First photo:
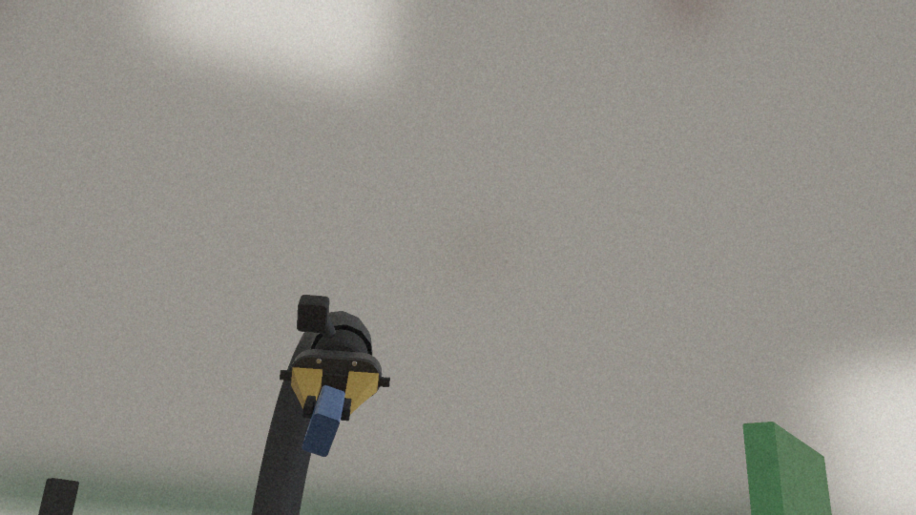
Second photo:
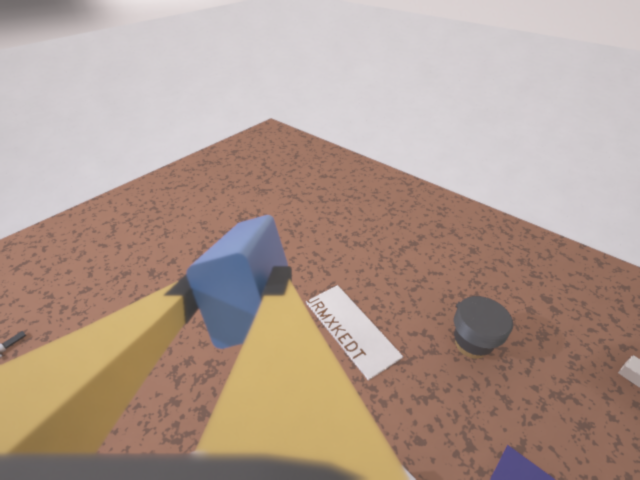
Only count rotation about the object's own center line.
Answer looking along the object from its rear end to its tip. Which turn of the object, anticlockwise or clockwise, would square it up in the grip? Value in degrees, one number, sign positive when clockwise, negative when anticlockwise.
16
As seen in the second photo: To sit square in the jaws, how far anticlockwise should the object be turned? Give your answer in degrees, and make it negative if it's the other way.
-16
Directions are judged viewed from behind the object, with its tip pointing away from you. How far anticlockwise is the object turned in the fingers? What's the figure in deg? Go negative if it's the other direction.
16
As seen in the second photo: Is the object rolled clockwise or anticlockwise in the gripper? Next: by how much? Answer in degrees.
16° anticlockwise
